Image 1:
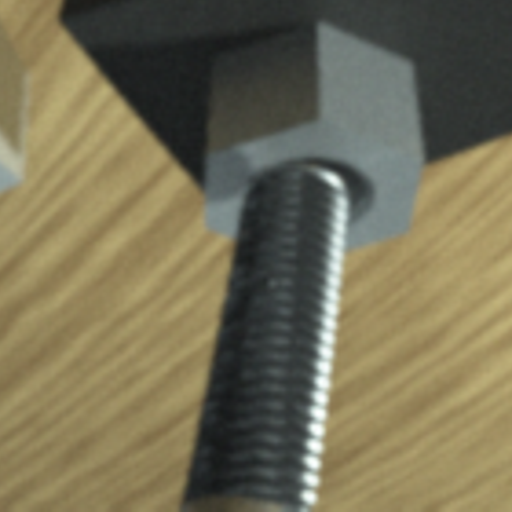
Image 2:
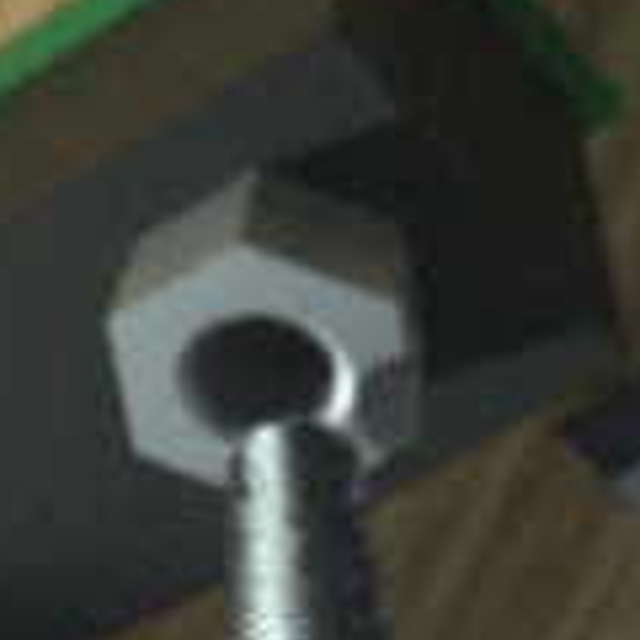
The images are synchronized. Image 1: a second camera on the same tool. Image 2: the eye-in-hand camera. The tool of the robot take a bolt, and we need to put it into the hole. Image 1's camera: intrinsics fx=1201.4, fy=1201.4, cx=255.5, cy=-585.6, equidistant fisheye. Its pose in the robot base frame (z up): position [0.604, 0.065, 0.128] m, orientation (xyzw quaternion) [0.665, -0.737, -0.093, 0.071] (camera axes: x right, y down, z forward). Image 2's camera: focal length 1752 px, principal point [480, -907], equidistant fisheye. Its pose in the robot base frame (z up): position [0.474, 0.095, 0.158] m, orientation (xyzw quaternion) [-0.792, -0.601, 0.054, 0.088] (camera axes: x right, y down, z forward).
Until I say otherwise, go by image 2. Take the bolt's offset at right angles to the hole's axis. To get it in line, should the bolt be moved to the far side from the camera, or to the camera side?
To the camera side, 3.8 mm.
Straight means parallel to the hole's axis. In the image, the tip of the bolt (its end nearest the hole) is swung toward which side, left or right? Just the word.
left
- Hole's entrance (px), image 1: [311, 197]
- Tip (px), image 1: [296, 193]
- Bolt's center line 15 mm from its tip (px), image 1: [273, 348]
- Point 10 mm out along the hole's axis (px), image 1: [313, 294]
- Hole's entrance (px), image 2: [263, 382]
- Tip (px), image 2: [296, 467]
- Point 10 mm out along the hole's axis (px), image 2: [246, 468]
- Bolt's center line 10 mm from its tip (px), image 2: [303, 562]
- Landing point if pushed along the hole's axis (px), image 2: [300, 440]
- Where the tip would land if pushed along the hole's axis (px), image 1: [296, 162]
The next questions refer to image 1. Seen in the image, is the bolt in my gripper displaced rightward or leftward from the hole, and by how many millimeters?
Leftward, 1.1 mm
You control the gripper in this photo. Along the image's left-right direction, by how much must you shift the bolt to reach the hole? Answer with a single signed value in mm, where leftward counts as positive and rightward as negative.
-1.1 mm
